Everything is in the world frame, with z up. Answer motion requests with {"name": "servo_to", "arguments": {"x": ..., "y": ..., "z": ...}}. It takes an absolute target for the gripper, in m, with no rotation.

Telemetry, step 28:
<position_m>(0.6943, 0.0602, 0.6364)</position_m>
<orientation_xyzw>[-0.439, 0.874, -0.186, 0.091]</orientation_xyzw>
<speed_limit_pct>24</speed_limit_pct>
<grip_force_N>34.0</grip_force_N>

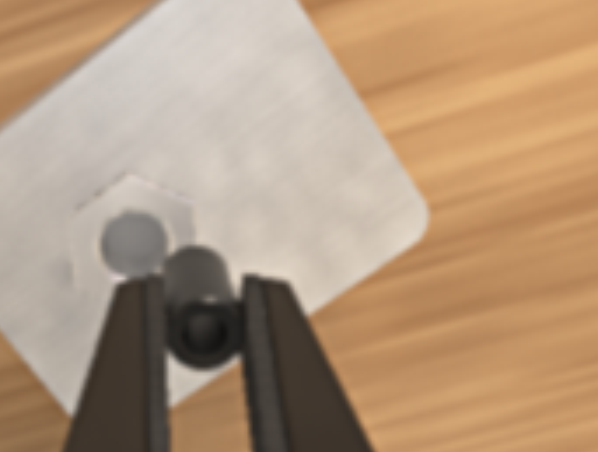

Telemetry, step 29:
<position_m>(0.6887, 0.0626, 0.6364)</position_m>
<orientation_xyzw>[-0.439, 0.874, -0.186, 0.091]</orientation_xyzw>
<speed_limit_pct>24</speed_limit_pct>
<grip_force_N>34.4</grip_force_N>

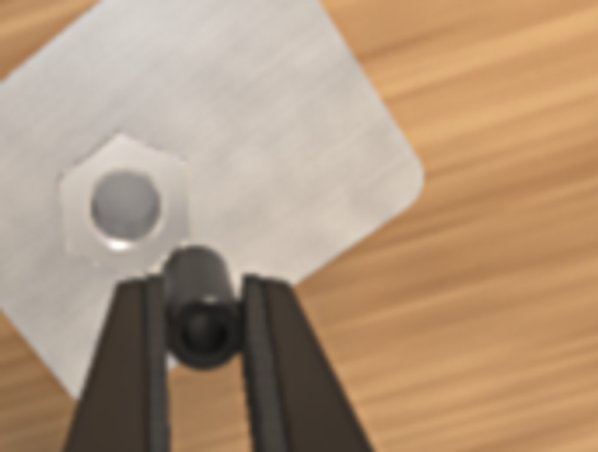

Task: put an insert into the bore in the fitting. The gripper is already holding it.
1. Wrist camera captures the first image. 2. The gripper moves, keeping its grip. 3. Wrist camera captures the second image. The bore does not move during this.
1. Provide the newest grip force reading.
34.4 N

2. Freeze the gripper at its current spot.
{"name": "servo_to", "arguments": {"x": 0.6887, "y": 0.0626, "z": 0.6364}}
